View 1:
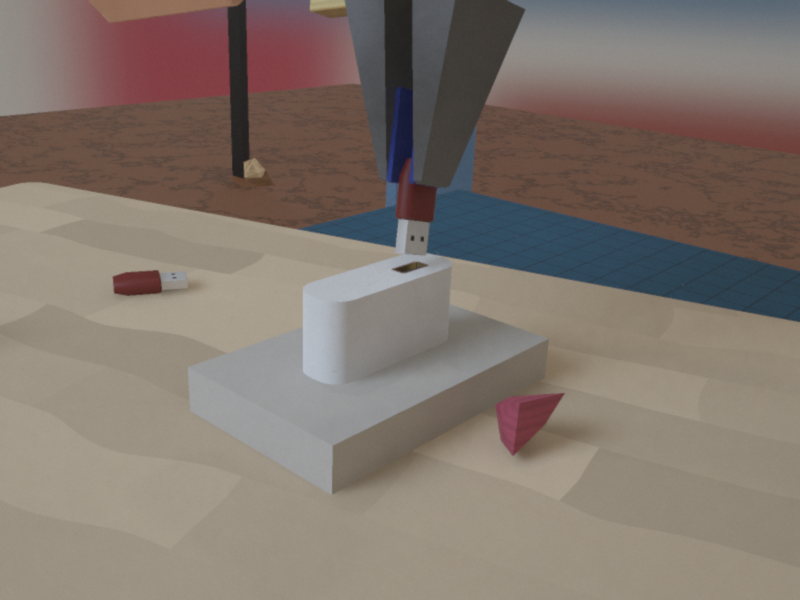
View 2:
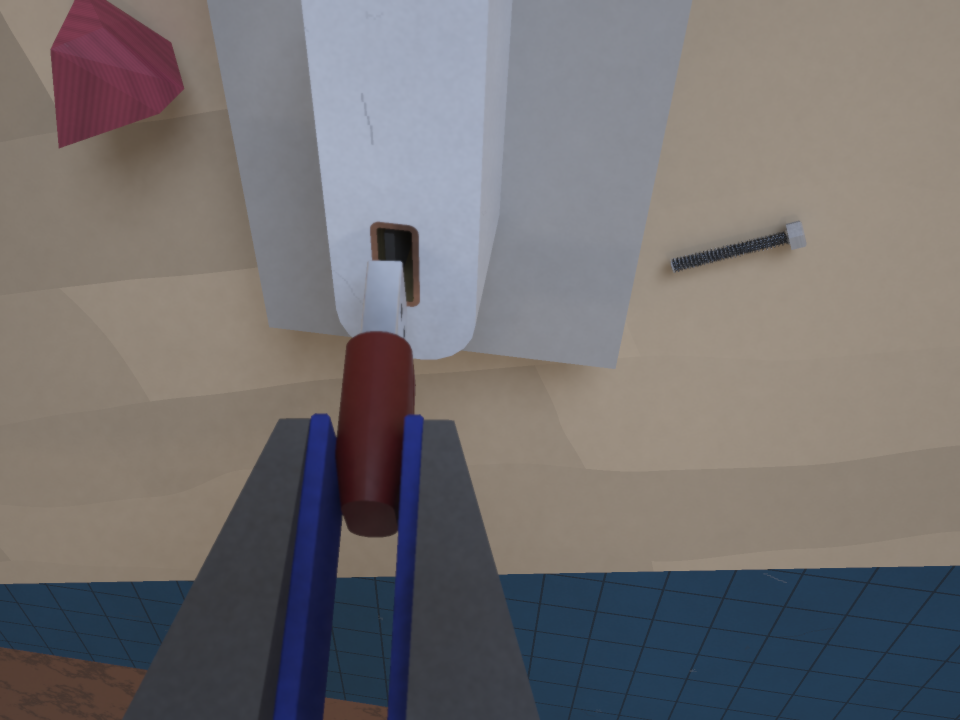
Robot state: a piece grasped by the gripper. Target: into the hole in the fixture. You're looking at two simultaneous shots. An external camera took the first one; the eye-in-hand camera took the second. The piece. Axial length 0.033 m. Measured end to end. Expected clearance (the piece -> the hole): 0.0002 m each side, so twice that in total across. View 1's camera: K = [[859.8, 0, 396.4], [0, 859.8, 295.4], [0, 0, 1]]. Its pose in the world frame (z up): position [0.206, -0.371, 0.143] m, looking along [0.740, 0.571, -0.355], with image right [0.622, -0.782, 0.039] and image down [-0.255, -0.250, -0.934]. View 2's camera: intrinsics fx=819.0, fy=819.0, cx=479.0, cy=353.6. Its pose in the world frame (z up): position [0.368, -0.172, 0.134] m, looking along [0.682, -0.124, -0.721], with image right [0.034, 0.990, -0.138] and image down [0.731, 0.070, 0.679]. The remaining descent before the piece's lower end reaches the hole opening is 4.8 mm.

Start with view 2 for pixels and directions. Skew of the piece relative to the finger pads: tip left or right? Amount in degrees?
0.0°
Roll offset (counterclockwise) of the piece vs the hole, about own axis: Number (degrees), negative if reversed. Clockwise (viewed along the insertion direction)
0.0
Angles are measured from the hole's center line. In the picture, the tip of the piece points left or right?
left
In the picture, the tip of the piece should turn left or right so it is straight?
right
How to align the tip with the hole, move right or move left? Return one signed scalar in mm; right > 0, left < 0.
0.0
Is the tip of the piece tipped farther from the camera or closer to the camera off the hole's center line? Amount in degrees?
Closer, 11.7°
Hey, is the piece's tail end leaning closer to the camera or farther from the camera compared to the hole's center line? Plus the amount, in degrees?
Farther, 11.7°
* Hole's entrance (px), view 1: [410, 267]
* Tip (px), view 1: [410, 254]
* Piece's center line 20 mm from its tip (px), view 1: [416, 197]
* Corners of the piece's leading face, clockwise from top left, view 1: [394, 252], [416, 254], [426, 255], [404, 254]
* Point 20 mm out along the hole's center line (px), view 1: [412, 212]
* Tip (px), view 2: [388, 287]
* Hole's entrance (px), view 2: [395, 265]
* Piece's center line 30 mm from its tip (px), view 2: [372, 497]
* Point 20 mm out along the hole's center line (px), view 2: [360, 365]
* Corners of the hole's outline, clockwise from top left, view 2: [376, 227], [412, 230], [413, 302], [380, 298]
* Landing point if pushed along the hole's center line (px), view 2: [395, 265]
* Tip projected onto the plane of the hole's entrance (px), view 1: [410, 267]
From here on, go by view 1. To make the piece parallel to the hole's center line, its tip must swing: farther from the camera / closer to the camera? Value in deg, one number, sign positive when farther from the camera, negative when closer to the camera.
+16.4
